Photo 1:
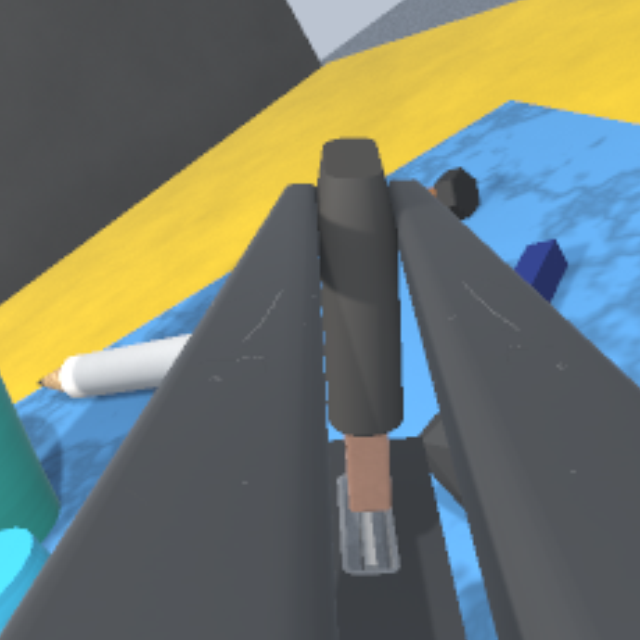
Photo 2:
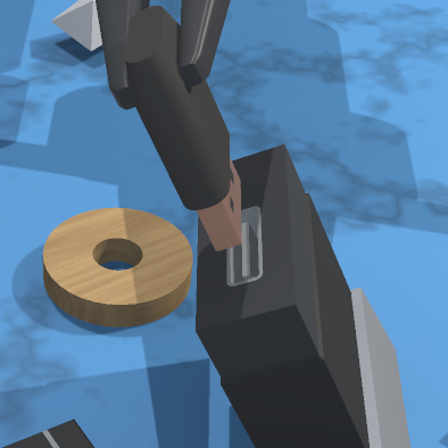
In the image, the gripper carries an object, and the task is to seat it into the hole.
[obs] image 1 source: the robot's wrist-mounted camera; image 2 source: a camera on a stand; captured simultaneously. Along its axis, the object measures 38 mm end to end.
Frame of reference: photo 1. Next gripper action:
It's lined up and straight, so push it straight in.
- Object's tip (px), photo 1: (365, 466)
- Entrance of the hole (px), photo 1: (366, 519)
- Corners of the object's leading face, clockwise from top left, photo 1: (343, 427), (379, 425), (391, 511), (349, 513)
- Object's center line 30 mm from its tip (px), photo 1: (355, 229)
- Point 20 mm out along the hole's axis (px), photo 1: (361, 370)
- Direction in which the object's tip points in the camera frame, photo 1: [0.06, 0.95, 0.30]
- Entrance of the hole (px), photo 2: (244, 245)
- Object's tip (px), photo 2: (228, 215)
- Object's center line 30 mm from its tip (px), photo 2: (164, 76)
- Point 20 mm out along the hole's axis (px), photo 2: (203, 160)
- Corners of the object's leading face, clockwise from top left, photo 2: (216, 187), (241, 180), (242, 245), (215, 252)
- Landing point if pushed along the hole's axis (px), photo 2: (243, 245)
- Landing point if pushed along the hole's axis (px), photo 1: (367, 519)
